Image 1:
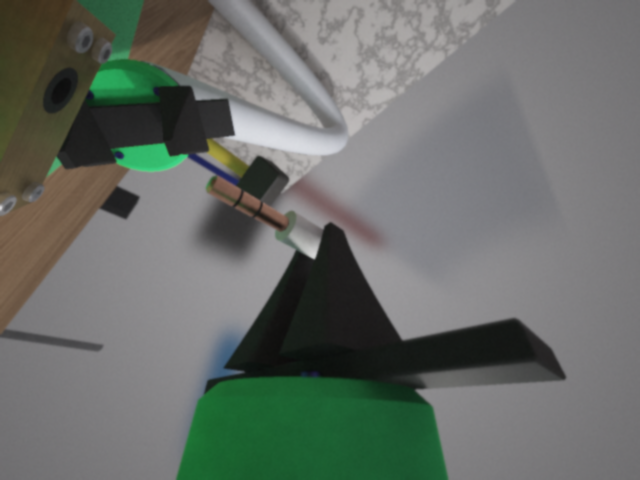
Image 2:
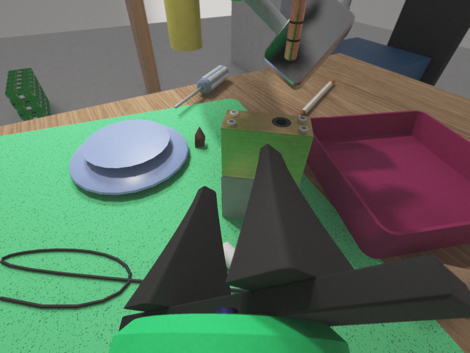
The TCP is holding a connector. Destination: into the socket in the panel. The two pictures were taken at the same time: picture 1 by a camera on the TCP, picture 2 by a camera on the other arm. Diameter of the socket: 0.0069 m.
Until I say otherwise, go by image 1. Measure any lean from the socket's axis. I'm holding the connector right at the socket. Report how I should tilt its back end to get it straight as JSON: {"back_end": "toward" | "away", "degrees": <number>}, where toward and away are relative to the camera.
{"back_end": "toward", "degrees": 4}
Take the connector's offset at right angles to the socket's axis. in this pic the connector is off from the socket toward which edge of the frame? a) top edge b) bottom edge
b
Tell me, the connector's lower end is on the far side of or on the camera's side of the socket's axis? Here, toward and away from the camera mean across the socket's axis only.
Camera's side
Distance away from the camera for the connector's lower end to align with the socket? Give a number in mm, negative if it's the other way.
1
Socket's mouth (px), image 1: (61, 91)
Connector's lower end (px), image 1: (209, 182)
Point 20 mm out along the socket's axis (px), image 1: (155, 146)
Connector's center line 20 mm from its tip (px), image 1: (263, 213)
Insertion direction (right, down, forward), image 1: [-0.73, -0.43, -0.53]
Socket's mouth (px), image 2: (281, 122)
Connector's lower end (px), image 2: (290, 59)
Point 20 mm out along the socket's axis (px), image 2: (287, 90)
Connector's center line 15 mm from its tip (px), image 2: (295, 25)
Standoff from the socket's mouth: 36 mm
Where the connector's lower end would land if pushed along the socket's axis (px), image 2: (279, 120)
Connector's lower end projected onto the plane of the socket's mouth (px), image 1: (55, 94)
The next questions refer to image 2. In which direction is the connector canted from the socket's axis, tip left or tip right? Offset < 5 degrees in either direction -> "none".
none
